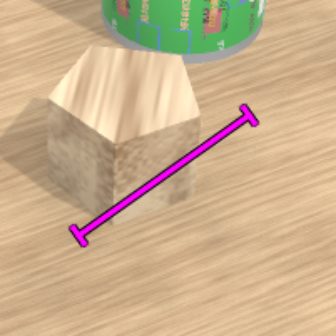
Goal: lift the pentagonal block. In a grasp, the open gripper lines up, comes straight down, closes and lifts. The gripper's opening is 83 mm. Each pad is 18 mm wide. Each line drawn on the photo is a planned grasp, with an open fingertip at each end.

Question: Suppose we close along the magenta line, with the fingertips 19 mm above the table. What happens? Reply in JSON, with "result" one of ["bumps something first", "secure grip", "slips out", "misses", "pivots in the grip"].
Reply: {"result": "secure grip"}
